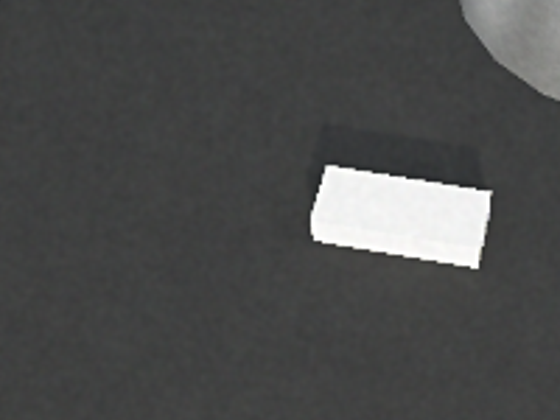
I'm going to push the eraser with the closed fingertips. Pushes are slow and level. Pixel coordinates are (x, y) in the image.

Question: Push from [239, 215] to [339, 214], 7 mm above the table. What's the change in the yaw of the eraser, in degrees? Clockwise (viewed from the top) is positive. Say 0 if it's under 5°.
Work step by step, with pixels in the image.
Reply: In the image, it goes mostly right.
The center of mass is at [401, 216].
The push's line passes through the center of mass.
Pushing right, through the center of mass, slides it with almost no turn.
Answer: 0
